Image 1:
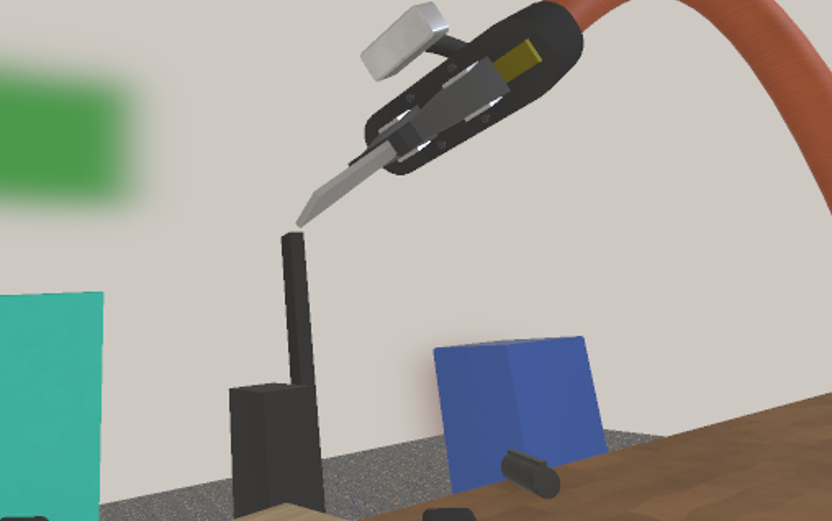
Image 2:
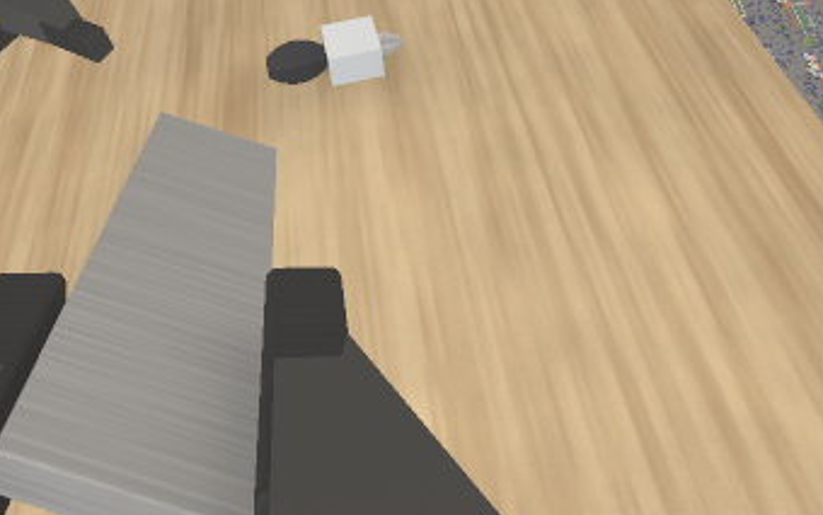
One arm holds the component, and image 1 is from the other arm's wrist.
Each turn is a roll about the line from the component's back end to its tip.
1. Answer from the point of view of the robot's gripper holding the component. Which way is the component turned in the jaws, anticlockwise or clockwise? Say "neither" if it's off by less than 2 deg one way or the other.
clockwise
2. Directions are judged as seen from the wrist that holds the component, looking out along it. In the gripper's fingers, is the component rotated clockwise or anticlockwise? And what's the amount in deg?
clockwise, 18.2 deg
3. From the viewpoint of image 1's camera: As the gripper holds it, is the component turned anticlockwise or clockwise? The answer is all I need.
anticlockwise
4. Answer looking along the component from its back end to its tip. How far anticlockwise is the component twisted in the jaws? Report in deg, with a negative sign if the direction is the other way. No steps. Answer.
-18.2
